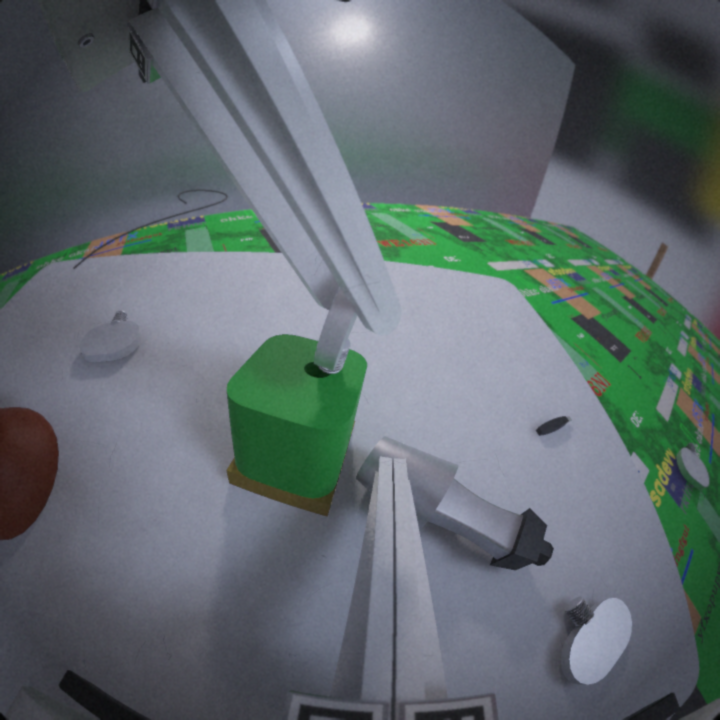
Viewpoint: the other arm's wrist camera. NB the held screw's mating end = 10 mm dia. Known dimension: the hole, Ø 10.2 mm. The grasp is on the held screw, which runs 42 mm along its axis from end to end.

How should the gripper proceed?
Tilt the held screw's tail end 7° left and 12° farther from the camera, pivoting on its tip. Shift the held screw 4 mm left and 3 mm closer to the camera. Then slide it straight in.
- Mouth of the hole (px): (317, 369)
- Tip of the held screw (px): (329, 364)
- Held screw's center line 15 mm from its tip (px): (339, 334)
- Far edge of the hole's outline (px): (319, 361)
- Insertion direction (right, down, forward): [-0.18, 0.84, 0.52]
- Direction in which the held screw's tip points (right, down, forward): [-0.29, 0.69, 0.67]
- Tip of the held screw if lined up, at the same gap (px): (318, 366)
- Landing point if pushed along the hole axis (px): (329, 366)
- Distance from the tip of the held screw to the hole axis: 5 mm
